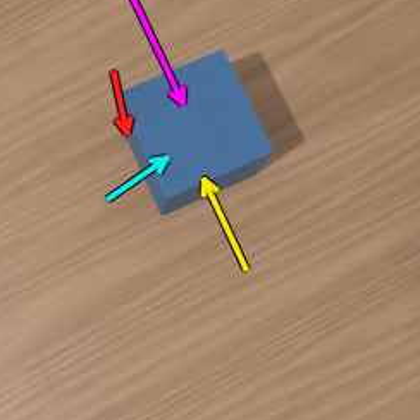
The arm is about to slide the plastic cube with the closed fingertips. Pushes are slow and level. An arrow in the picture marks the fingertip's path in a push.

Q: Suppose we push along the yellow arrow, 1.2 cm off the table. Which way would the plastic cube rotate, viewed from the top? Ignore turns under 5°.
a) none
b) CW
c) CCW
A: a
